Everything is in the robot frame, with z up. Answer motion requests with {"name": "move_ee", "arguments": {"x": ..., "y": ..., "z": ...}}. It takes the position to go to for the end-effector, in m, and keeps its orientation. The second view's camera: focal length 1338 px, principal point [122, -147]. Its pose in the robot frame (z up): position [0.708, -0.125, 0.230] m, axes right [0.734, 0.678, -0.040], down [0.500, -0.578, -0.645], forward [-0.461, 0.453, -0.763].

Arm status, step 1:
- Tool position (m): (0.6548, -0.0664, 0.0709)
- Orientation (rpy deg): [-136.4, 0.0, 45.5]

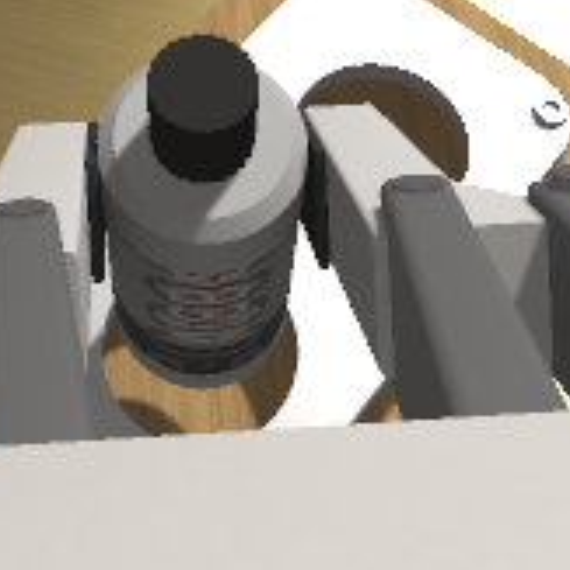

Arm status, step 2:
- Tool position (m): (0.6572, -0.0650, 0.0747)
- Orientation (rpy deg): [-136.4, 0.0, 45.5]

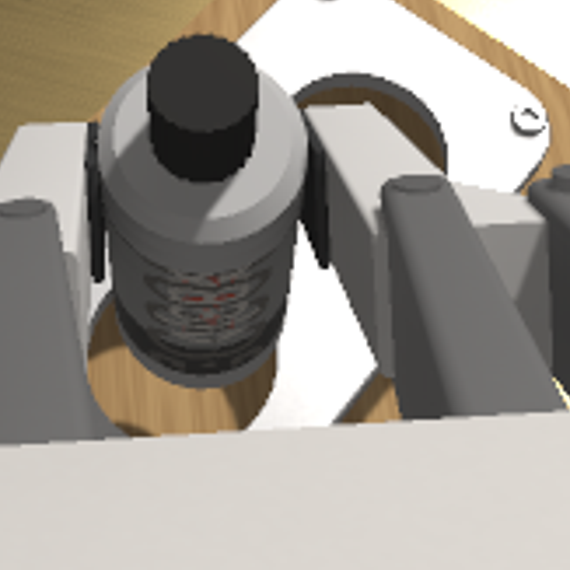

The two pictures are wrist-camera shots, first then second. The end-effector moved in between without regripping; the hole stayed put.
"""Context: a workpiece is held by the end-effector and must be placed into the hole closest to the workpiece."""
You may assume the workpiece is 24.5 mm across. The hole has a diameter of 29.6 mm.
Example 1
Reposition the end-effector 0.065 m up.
{"name": "move_ee", "arguments": {"x": 0.6572, "y": -0.0650, "z": 0.1397}}

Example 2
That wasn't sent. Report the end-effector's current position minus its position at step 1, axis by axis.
(0.0024, 0.0014, 0.0038)

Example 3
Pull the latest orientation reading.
[-136.4, 0.0, 45.5]
